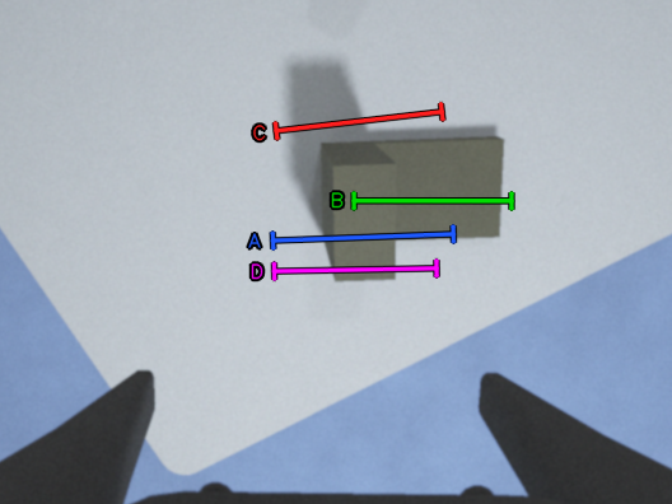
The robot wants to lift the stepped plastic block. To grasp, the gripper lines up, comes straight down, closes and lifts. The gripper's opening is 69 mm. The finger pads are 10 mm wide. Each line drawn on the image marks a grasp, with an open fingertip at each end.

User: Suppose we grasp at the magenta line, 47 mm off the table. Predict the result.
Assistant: It's held firmly, and lifts cleanly.
